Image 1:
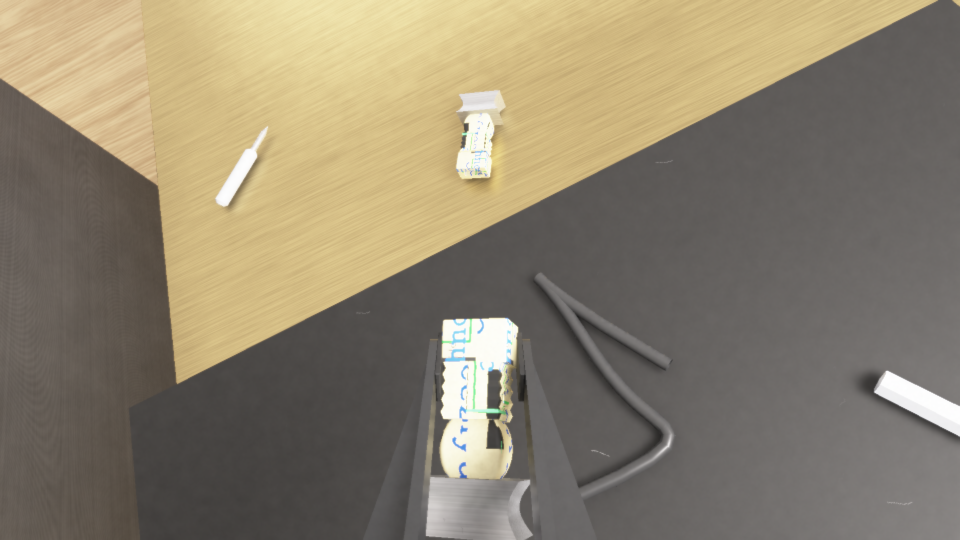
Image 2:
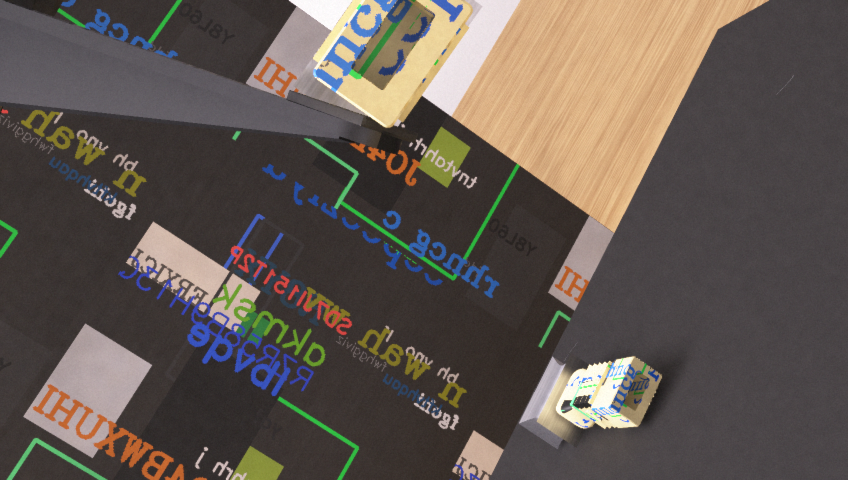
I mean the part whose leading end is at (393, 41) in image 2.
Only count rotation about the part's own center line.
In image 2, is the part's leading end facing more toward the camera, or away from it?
Toward
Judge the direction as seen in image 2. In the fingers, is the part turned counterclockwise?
No
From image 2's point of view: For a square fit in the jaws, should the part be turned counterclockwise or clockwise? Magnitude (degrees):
Counterclockwise, 17°
